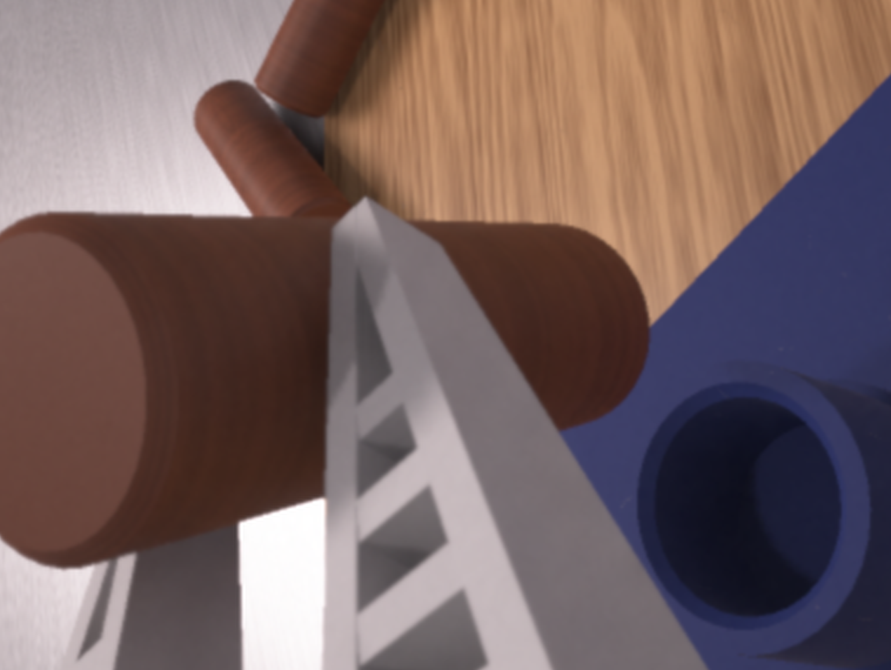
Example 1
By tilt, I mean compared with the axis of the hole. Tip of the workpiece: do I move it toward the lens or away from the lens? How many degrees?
Toward the lens, 20°
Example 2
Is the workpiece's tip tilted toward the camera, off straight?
No.
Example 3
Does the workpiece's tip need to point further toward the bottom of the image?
Yes
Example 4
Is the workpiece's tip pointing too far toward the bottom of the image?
No
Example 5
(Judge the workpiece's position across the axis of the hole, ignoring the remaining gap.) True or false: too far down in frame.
False
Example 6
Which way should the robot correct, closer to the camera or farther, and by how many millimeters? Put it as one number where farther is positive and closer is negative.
-3.3 mm
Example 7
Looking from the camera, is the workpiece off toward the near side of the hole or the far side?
Far side
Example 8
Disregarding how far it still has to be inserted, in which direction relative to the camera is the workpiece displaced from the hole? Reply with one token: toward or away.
away
